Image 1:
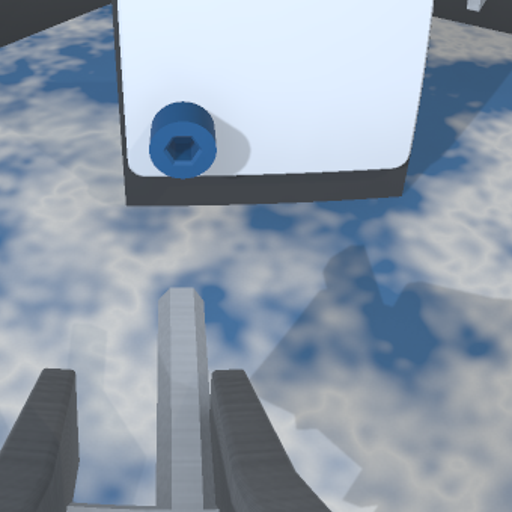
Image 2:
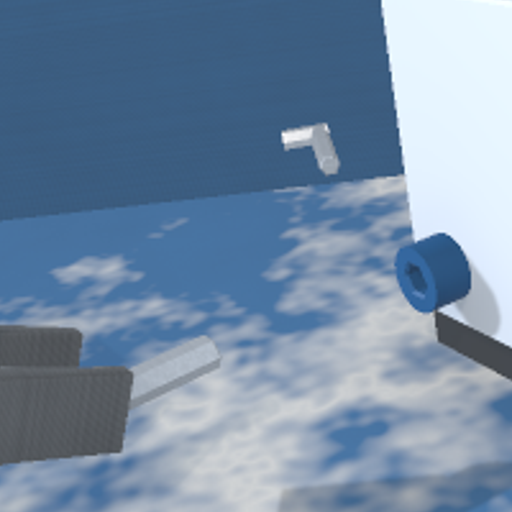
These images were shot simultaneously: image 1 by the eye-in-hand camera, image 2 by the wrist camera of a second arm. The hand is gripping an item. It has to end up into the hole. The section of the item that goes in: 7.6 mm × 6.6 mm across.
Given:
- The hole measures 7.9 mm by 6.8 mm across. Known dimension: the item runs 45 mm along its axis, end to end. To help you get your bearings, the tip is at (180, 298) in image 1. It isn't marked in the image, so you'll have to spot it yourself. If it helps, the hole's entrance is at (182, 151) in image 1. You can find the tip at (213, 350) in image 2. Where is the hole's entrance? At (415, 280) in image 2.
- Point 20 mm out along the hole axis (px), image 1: (182, 201)
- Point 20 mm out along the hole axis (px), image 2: (343, 310)
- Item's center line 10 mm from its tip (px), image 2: (171, 370)
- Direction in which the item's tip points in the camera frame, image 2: [0.78, -0.43, 0.45]
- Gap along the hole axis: 52 mm
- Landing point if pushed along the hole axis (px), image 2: (413, 267)
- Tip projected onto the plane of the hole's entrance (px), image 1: (182, 139)

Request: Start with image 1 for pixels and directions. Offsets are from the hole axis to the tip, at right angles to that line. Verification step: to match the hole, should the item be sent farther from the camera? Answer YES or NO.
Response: YES

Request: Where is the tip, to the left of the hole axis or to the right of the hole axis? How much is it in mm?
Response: 0 mm

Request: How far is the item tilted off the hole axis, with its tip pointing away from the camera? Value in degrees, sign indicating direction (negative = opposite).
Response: -1.8

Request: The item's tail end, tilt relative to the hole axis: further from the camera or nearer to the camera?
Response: Further

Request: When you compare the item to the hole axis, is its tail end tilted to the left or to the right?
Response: Right

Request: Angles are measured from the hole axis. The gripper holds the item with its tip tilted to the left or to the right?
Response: The tip is tilted to the left.
